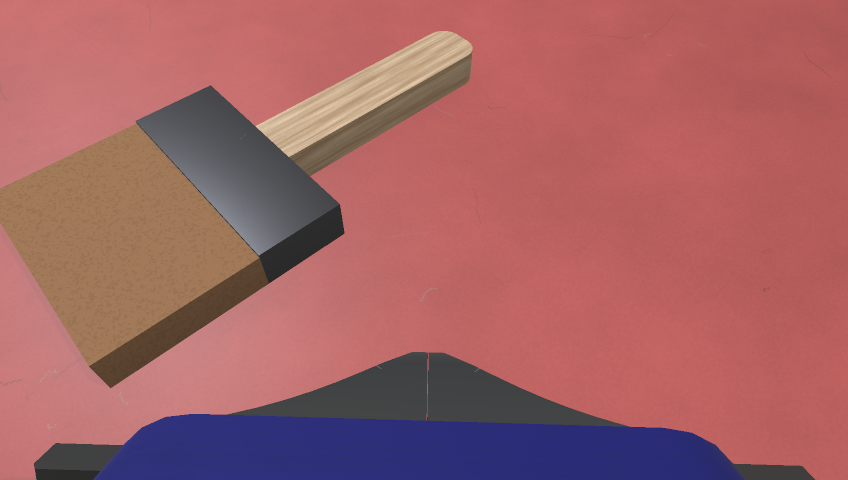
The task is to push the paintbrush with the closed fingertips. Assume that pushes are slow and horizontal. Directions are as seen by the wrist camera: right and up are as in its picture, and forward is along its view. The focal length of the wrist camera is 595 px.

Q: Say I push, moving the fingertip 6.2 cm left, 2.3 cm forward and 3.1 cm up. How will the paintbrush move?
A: It slides, and turns clockwise by about 15° (seen from above).

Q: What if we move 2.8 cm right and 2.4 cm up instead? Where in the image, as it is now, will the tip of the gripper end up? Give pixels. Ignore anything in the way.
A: (547, 259)
